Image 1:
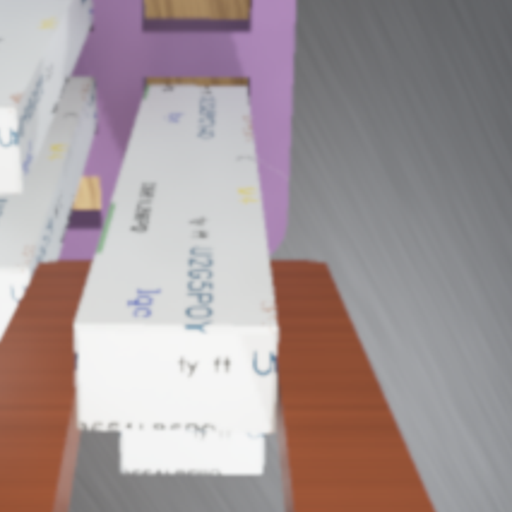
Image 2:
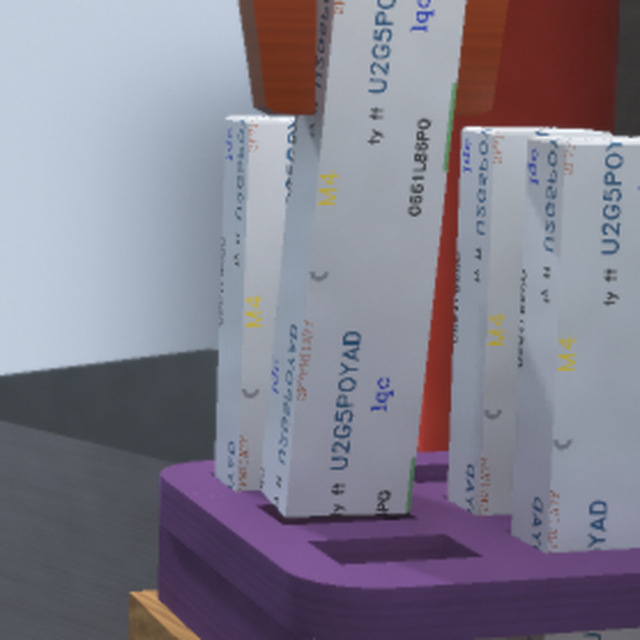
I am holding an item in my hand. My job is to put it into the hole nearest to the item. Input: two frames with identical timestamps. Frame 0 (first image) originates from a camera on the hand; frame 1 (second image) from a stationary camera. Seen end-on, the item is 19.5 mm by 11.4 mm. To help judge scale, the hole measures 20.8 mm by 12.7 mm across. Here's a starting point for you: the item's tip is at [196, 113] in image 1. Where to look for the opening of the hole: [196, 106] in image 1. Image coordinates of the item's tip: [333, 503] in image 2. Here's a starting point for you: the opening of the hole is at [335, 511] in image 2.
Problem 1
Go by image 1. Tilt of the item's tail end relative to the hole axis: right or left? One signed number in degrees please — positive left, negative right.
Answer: 1
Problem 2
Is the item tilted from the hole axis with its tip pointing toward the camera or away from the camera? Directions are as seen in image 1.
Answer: Away
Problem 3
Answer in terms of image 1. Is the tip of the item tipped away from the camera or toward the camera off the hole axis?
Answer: Away
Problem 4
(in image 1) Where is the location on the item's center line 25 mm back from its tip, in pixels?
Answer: [192, 163]
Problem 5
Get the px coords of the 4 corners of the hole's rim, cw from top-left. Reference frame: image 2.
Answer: [254, 505], [384, 499], [418, 518], [284, 525]
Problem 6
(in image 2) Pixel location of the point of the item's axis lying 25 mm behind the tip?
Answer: [350, 341]
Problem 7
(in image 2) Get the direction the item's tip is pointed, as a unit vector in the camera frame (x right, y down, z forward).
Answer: [-0.09, 0.98, 0.20]
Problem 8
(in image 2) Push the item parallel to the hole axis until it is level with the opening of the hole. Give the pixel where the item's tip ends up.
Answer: [333, 510]
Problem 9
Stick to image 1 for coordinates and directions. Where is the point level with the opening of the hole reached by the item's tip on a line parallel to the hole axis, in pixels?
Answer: [196, 110]
